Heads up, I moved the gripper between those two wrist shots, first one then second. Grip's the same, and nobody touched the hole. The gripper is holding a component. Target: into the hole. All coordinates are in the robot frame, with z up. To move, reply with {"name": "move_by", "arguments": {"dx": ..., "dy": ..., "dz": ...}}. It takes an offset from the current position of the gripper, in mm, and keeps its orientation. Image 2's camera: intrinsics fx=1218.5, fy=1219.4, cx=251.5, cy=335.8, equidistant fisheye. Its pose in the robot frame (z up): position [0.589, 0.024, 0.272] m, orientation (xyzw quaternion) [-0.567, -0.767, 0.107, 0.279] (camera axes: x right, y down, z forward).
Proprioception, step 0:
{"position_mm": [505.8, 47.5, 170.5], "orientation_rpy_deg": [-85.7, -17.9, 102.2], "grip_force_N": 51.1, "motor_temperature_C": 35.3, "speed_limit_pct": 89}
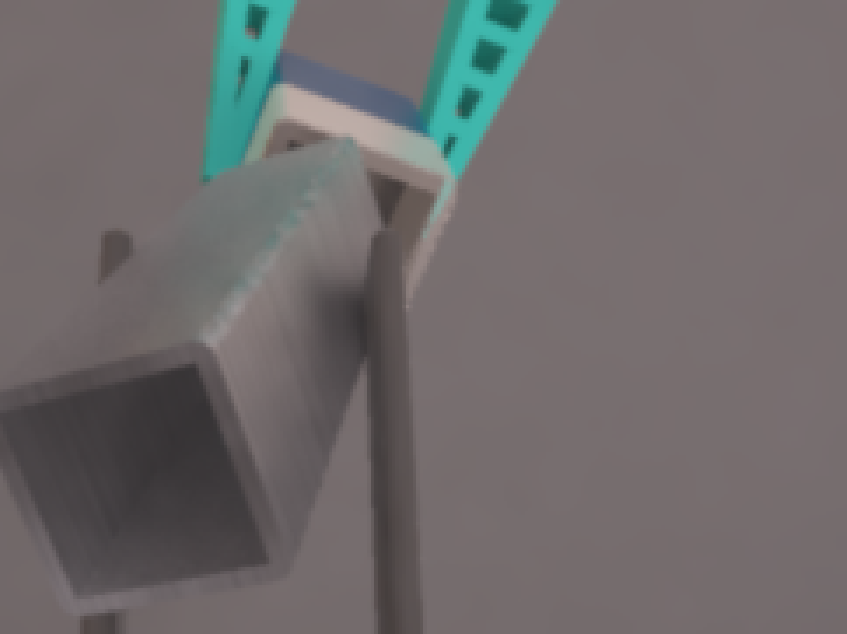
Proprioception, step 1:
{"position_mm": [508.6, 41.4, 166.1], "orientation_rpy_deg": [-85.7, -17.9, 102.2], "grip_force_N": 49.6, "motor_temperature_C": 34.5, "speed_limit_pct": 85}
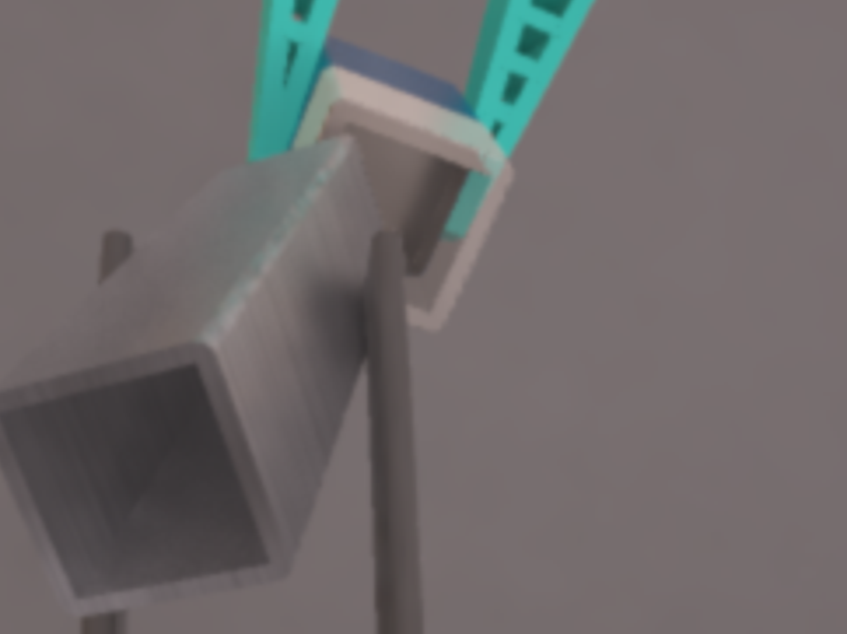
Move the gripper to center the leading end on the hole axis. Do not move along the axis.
{"name": "move_by", "arguments": {"dx": -1.9, "dy": 11.5, "dz": 2.9}}
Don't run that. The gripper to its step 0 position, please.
{"name": "move_by", "arguments": {"dx": -2.8, "dy": 6.1, "dz": 4.4}}
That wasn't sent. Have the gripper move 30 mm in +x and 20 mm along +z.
{"name": "move_by", "arguments": {"dx": 30.0, "dy": 0.0, "dz": 20.0}}
